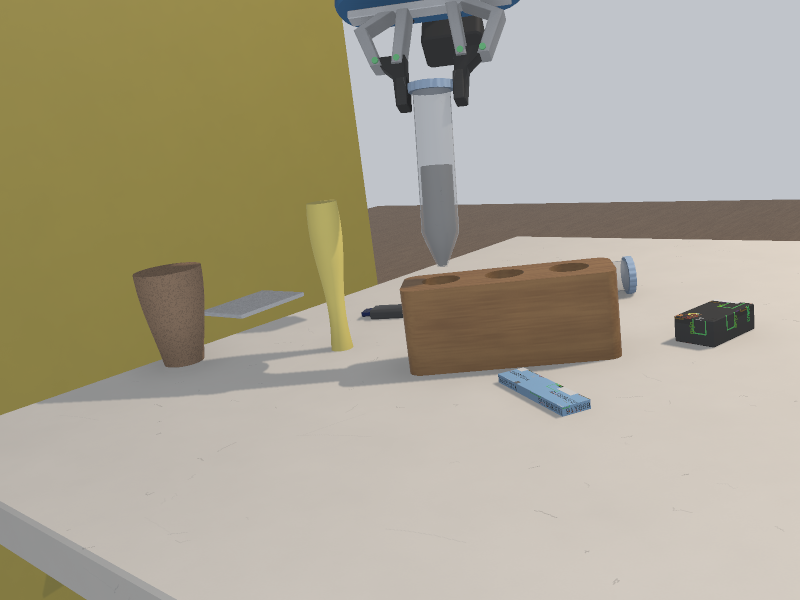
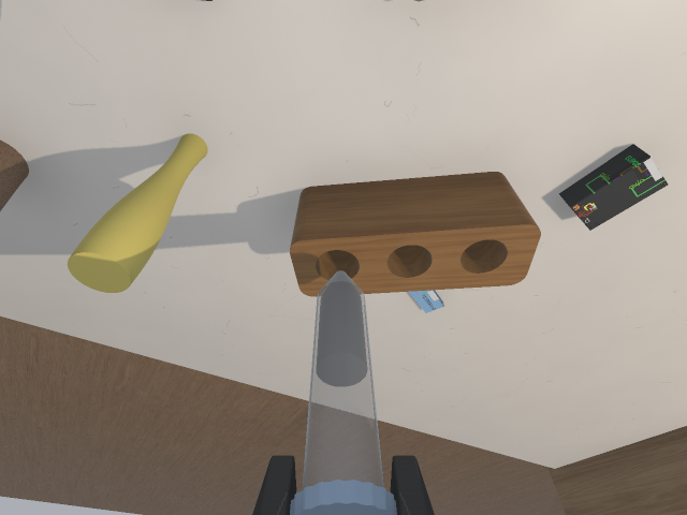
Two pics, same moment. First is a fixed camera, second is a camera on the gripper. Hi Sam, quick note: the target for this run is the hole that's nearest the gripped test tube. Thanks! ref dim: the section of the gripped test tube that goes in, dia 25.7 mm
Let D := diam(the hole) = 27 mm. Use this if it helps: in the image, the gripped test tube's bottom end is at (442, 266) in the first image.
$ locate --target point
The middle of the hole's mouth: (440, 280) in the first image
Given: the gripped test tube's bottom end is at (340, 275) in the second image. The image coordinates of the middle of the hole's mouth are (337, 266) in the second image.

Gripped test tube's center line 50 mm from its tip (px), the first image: (437, 193)
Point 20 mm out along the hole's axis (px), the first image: (437, 251)
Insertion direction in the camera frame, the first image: [0.12, 0.97, 0.23]
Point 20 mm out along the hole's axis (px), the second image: (336, 291)
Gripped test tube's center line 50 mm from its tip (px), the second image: (341, 337)
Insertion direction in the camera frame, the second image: [0.01, -0.67, 0.74]
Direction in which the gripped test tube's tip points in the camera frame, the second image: [-0.01, -0.55, 0.84]
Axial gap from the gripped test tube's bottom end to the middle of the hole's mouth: 9 mm
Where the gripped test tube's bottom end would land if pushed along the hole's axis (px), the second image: (340, 264)
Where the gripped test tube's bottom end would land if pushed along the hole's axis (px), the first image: (444, 279)
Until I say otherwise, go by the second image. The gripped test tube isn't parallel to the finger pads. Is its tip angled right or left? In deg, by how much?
Left, 0.8 deg
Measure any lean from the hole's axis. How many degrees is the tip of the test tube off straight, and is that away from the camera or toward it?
9.1°, away from the camera
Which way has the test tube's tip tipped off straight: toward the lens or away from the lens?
Away from the lens, by 9.1°.
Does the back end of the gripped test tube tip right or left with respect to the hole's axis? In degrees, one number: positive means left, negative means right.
-1.1
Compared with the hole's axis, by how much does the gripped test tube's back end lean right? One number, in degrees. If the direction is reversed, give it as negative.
1.1
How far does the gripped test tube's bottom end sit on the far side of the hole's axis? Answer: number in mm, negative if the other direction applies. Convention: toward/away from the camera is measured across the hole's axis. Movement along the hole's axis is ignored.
-2
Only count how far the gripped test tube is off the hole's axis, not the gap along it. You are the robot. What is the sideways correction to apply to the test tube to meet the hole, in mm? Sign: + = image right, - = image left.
-2 mm
